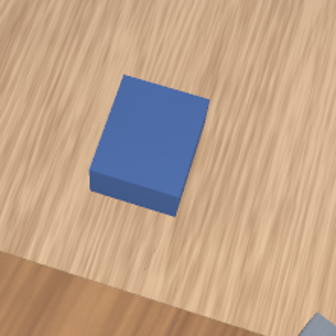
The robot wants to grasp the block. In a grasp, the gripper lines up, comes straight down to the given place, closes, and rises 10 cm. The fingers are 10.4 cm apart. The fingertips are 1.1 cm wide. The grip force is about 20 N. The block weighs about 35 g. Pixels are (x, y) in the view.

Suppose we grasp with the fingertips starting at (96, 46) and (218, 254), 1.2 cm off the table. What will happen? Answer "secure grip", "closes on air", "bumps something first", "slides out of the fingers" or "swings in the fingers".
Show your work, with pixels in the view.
Way in: clear.
The fingers overlap it by 1.1 cm from their tips.
Width at the pads: 5.6 cm
Once gripped, the pads press on it about 10° from head-on.
Weight: about 35 g
Center of mass: (149, 145), 0.3 cm horizontally from the middle of where it's gripped
The pads can hold that.
Answer: secure grip
